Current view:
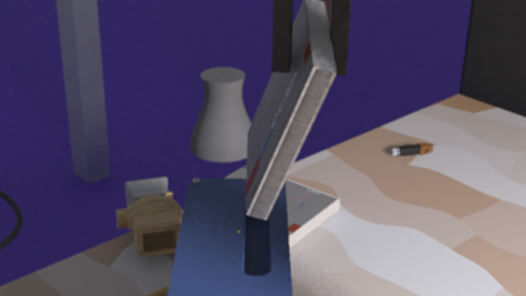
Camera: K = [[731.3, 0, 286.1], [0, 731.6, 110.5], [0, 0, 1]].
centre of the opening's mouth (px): [257, 232]
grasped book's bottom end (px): [257, 171]
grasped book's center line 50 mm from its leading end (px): [285, 107]
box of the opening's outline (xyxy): [243, 196, 269, 274]
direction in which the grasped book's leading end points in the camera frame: [-0.35, 0.79, 0.50]
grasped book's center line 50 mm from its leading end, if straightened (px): [258, 96]
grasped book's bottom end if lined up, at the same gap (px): [257, 180]
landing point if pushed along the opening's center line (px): [256, 222]

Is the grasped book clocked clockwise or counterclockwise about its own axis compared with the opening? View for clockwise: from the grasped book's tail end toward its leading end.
counterclockwise

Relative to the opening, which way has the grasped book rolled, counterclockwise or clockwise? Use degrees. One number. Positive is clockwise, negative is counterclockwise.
-1.6

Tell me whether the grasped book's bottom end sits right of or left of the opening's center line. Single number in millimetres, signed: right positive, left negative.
-0.6

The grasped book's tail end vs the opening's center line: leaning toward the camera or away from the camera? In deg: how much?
toward, 9.3°

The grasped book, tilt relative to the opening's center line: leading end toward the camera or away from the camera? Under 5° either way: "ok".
away

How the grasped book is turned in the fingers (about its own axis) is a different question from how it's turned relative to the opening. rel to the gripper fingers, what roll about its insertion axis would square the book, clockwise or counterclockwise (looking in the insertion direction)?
clockwise

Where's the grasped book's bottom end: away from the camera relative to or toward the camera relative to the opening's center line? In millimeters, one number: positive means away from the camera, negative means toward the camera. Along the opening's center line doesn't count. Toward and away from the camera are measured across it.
11.4

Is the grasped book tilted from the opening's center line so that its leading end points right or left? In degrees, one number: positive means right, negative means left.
-18.9
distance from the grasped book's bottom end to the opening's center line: 11.4 mm
